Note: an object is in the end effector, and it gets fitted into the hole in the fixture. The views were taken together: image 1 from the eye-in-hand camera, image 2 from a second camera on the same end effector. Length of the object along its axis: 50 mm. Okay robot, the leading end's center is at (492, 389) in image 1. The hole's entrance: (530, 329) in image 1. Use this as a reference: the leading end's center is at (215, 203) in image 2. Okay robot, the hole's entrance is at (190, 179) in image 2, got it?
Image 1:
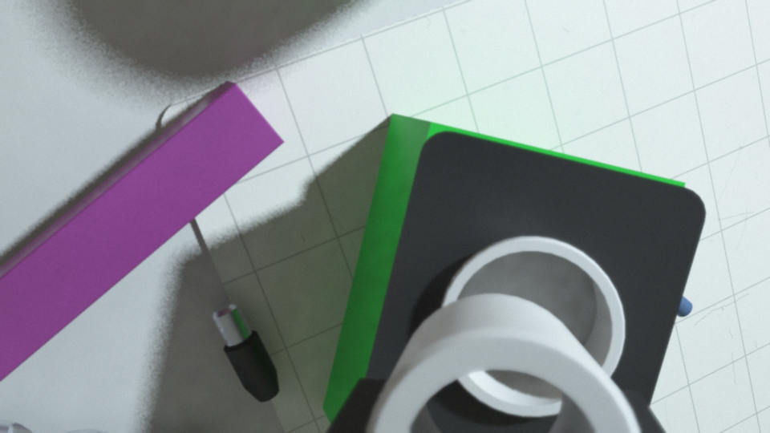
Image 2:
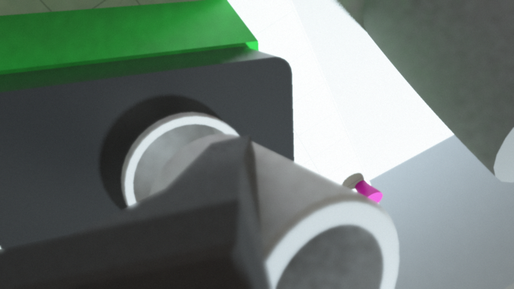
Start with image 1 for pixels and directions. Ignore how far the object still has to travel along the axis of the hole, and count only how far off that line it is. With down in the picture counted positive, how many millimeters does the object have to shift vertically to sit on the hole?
-2.8 mm
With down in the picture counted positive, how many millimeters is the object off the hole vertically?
2.8 mm
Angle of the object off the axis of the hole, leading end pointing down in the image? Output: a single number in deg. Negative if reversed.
+6.1
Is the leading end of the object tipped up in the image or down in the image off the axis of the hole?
down
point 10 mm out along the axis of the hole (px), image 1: (533, 339)
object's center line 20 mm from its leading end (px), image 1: (495, 414)
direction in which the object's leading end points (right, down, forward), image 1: [0.12, 0.00, 0.99]
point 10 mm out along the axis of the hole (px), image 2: (200, 189)
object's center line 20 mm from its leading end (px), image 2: (252, 231)
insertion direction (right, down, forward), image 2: [-0.43, -0.29, 0.86]
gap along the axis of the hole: 40.1 mm
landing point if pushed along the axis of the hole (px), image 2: (174, 158)
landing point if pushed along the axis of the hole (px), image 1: (490, 338)
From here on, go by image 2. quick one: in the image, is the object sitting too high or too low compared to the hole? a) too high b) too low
a
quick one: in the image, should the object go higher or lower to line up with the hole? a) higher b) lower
b
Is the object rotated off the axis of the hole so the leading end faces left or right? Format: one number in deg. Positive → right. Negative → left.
-6.0
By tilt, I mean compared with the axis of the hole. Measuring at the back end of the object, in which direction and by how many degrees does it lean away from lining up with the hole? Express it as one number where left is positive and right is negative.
-6.0°
